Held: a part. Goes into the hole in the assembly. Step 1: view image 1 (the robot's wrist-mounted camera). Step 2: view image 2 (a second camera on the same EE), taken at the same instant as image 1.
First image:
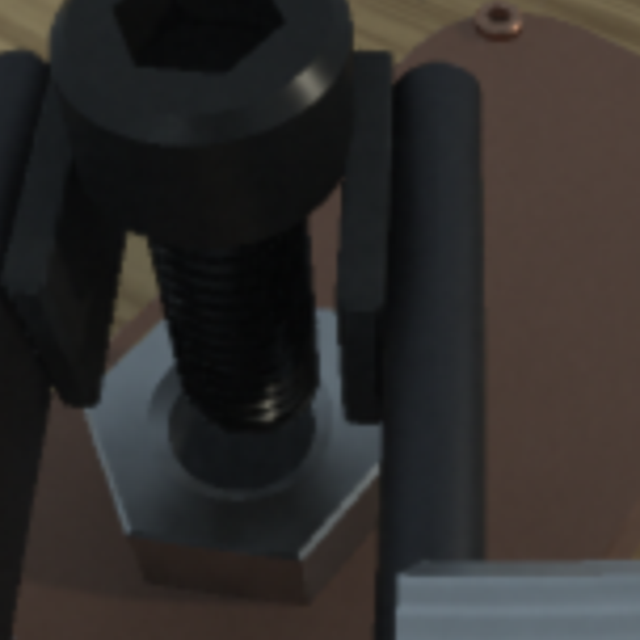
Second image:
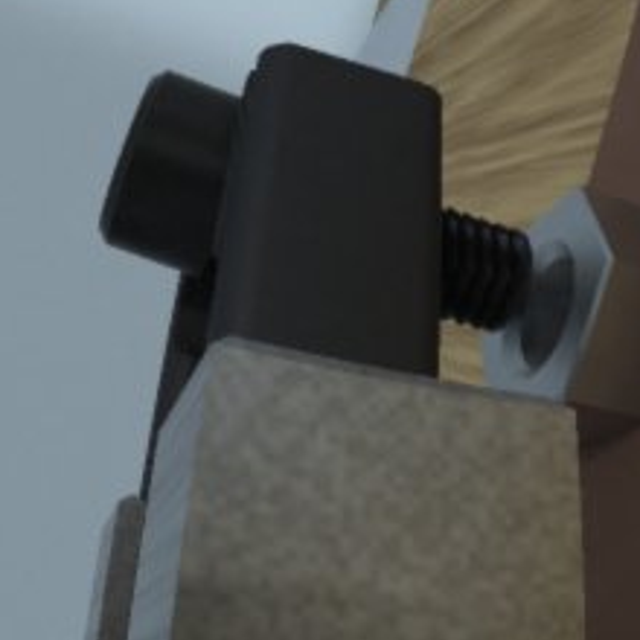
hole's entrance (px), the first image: (239, 416)
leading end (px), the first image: (250, 378)
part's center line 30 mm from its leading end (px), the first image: (207, 86)
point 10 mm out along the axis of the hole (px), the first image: (226, 344)
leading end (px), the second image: (507, 282)
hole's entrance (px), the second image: (536, 309)
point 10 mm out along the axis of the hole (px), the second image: (437, 279)
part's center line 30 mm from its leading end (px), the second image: (184, 174)
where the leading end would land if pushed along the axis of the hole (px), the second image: (542, 293)
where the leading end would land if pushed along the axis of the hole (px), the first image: (254, 403)

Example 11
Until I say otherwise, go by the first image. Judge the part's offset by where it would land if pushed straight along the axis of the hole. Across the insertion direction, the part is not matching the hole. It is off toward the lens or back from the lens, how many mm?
Back from the lens, 0.9 mm.

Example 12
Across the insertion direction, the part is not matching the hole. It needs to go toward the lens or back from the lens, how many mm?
Toward the lens, 0.9 mm.

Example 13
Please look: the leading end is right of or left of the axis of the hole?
right
